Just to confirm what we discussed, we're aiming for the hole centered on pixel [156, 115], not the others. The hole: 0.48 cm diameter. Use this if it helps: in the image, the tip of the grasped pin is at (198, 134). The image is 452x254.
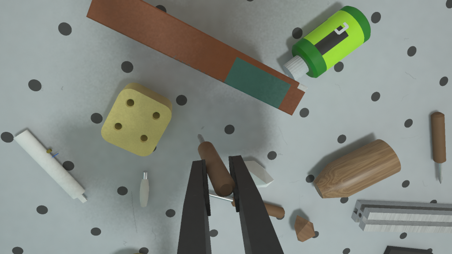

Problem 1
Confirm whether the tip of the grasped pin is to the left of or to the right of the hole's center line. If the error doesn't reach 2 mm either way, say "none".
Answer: Right
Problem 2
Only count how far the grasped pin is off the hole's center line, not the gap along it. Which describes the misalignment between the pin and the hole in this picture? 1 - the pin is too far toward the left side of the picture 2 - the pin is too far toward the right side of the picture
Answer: 2
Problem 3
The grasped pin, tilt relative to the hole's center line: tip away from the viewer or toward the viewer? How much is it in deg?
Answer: Away, 1.3 degrees
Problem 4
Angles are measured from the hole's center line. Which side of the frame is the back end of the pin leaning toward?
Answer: Right
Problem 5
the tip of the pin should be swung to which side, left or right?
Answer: right
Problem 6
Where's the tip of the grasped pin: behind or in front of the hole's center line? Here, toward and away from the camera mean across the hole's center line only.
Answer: Behind
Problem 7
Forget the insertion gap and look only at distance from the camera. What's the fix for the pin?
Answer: Move it toward the camera.
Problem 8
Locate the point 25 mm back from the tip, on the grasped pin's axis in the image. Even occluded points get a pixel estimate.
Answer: (205, 147)
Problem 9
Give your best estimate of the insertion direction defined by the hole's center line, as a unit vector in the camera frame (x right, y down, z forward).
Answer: [-0.16, -0.32, 0.93]
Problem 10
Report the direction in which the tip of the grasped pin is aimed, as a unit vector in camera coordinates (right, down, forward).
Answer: [-0.25, -0.30, 0.92]
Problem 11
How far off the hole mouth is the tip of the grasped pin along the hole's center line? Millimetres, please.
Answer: 6 mm
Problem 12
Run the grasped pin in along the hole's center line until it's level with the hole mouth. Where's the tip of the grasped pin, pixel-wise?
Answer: (197, 131)
